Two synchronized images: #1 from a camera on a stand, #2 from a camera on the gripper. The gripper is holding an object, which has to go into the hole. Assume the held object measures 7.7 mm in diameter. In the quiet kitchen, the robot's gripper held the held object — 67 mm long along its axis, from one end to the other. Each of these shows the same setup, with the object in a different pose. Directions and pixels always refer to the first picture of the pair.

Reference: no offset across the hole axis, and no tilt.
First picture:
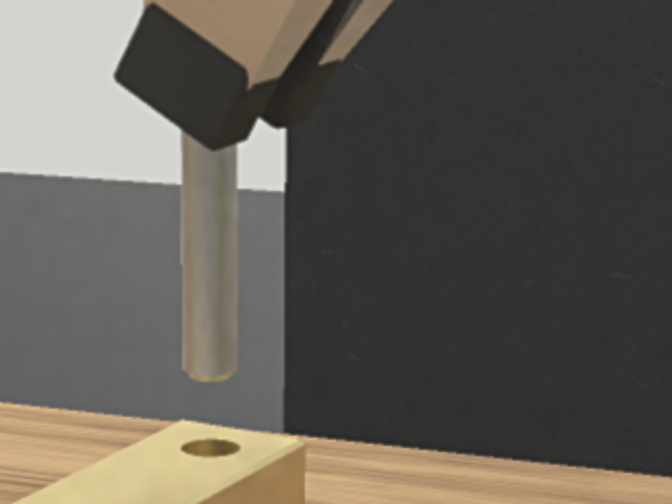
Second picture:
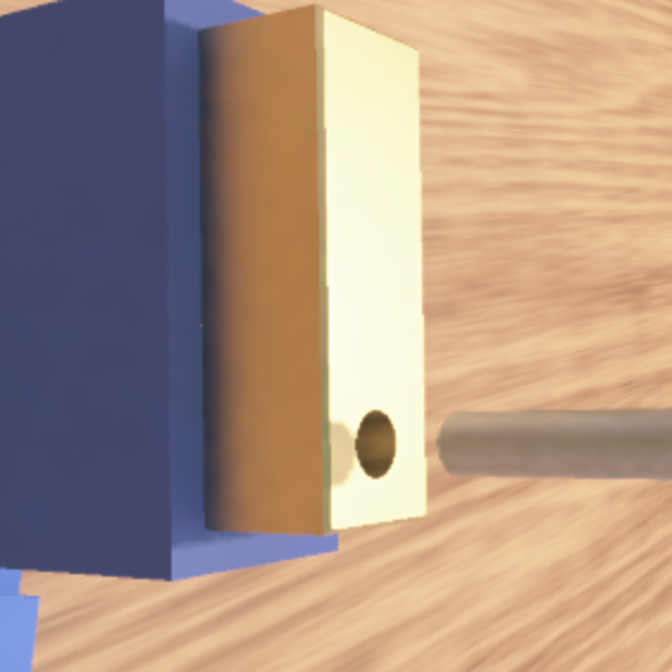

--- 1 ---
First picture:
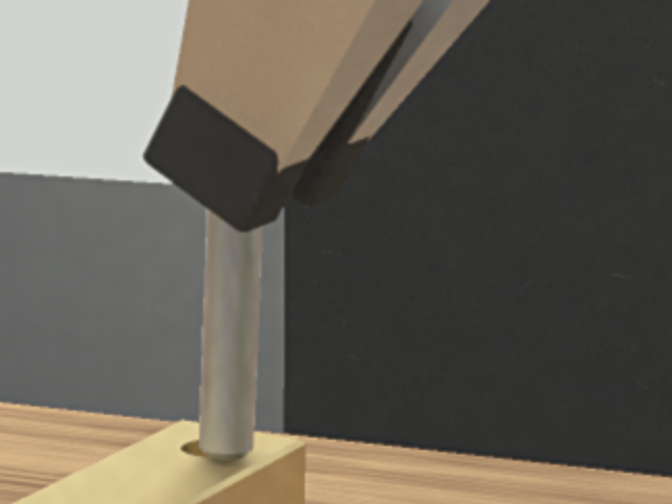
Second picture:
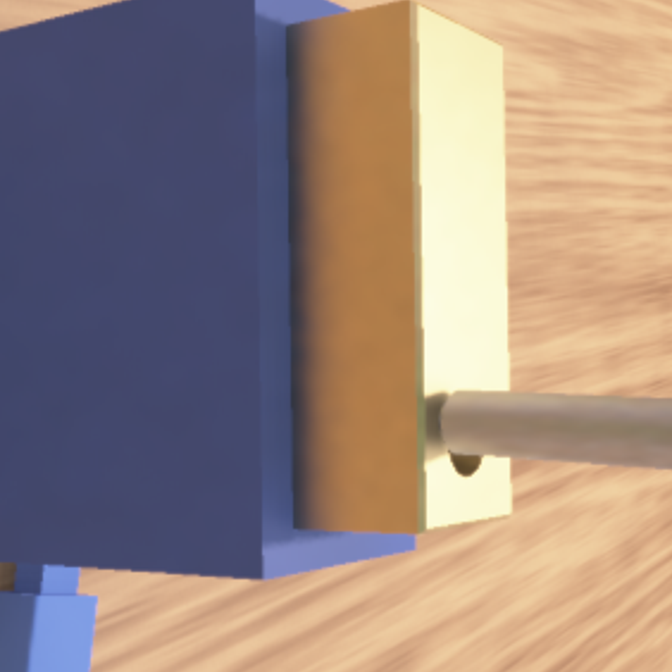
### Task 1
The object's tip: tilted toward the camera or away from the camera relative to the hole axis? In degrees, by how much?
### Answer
2.5° toward
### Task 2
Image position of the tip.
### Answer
(225, 455)
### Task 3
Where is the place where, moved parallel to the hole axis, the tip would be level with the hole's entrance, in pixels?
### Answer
(225, 457)
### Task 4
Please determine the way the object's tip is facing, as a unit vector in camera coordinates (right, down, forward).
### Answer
[-0.03, 0.96, 0.28]

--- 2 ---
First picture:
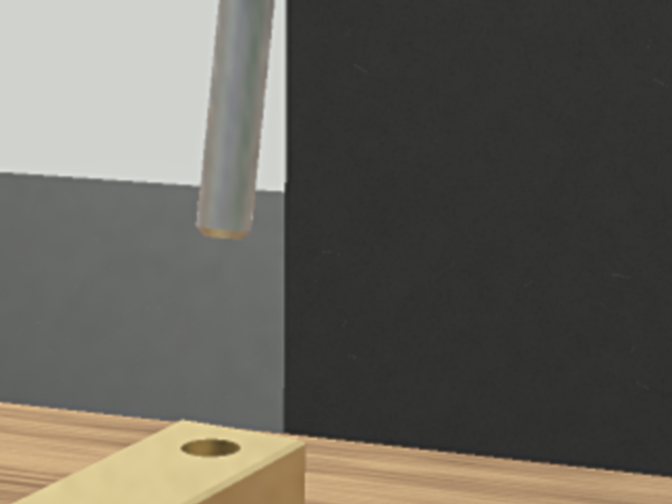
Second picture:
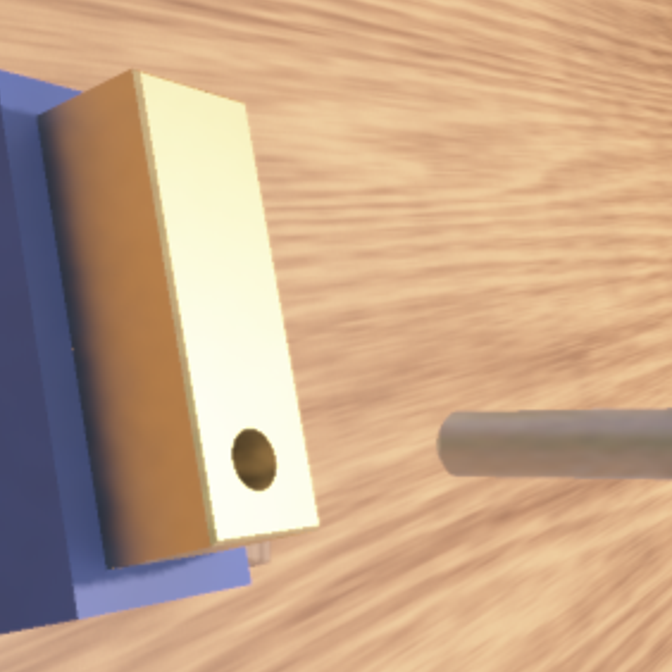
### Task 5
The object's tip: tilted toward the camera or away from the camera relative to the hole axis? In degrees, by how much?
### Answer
10.0° toward
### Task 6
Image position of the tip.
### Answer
(222, 237)
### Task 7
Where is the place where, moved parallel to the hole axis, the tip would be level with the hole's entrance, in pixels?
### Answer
(223, 440)
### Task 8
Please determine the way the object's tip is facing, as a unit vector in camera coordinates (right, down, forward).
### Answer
[-0.10, 0.98, 0.15]

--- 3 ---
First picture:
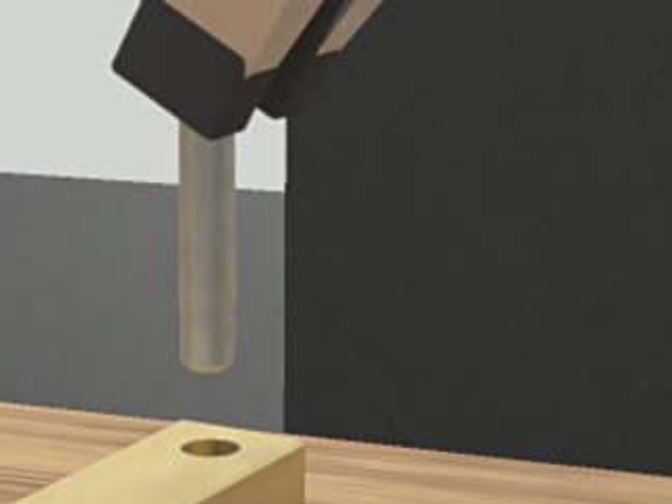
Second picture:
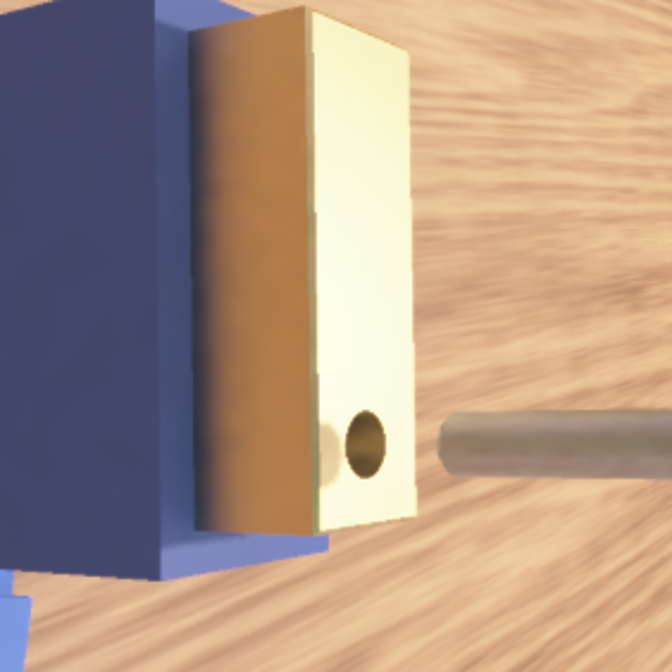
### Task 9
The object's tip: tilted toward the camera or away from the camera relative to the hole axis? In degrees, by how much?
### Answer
0.1° away
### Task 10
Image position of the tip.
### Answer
(207, 367)
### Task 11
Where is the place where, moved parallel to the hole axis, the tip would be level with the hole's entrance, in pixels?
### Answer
(208, 447)
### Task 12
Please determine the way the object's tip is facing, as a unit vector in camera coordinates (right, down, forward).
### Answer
[0.01, 0.95, 0.32]
